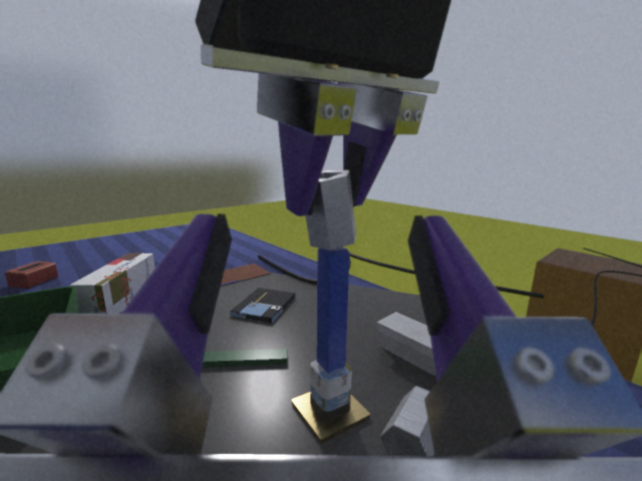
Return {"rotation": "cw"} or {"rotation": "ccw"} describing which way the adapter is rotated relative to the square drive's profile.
{"rotation": "ccw"}

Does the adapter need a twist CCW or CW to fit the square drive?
It needs an 18° twist CW.

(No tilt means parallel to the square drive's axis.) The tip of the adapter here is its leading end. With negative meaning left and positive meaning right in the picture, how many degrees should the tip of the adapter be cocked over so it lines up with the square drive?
-9°

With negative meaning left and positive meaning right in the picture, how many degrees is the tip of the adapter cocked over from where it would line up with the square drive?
9°

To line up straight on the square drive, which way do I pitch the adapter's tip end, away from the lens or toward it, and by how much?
Toward the lens, 6°

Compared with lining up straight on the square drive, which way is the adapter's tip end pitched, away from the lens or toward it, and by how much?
Away from the lens, 6°

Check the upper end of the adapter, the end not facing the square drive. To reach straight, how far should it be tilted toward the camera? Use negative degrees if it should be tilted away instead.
-6°
